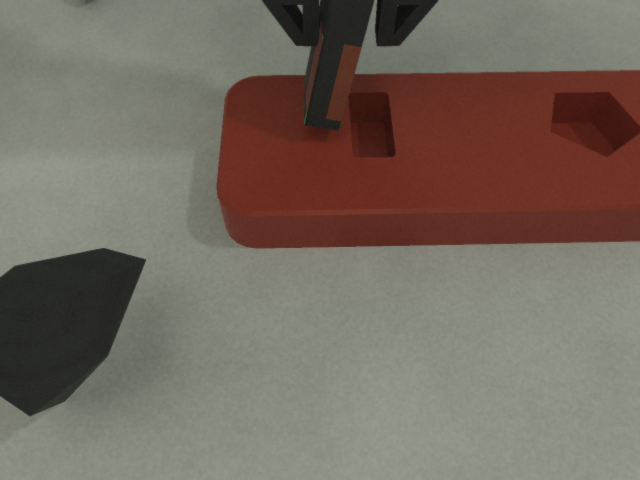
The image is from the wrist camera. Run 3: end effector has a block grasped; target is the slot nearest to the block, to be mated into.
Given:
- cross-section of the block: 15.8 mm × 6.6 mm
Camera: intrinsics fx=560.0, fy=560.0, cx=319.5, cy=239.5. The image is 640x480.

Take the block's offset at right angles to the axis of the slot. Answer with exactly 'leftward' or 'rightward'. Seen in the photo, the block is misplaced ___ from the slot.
leftward
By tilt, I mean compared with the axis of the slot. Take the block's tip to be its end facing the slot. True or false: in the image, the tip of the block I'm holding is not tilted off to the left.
False
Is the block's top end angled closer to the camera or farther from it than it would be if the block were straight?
It's angled farther from the camera.
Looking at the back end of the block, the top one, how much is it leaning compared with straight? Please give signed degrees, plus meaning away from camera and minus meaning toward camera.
+12°
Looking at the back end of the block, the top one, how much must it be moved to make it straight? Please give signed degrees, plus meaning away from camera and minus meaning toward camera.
-12°
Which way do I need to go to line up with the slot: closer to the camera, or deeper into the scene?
Closer to the camera.
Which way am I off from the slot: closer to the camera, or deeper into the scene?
Deeper into the scene.
